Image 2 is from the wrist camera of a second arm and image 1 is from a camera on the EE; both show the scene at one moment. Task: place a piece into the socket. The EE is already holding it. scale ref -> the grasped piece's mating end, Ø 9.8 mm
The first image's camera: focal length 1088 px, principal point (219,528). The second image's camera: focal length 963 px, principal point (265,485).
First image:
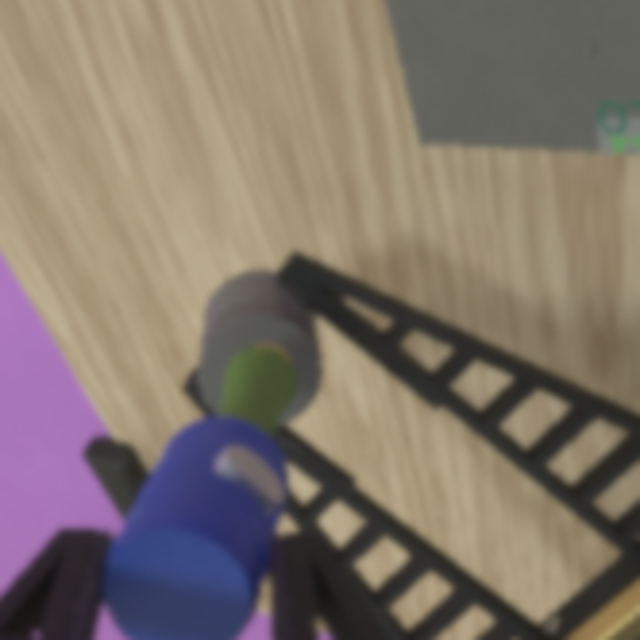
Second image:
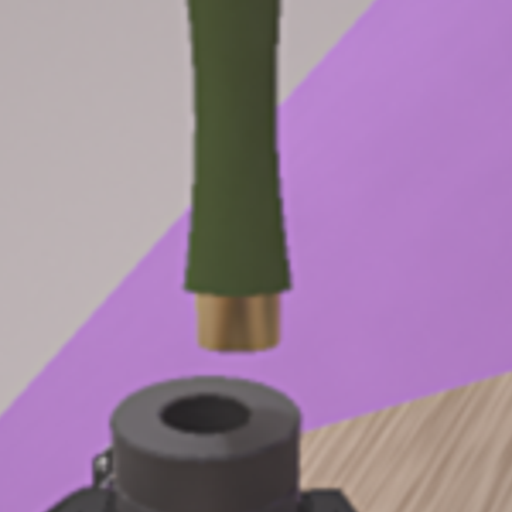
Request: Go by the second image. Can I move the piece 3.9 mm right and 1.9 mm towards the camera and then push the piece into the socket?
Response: No. That move goes the wrong way. Tilt the piece's back end 10 degrees towards the camera, pivoting on its tip. Move the piece 3.9 mm left and 1.9 mm towards the camera. Then slide it straight in.
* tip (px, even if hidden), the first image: (266,370)
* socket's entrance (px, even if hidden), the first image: (260,374)
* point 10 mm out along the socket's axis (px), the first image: (261,399)
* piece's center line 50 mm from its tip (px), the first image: (219,490)
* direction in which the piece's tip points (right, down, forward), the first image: [0.16, -0.44, 0.88]
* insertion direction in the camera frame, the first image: [0.02, -0.54, 0.84]
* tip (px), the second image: (238,344)
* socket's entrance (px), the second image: (206,412)
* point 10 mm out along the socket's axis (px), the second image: (203,332)
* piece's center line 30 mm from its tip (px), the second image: (234,60)
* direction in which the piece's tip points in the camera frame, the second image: [0.00, 0.94, 0.34]
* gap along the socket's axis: 7.7 mm
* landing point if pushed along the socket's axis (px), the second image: (239,405)
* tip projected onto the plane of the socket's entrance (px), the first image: (265,352)
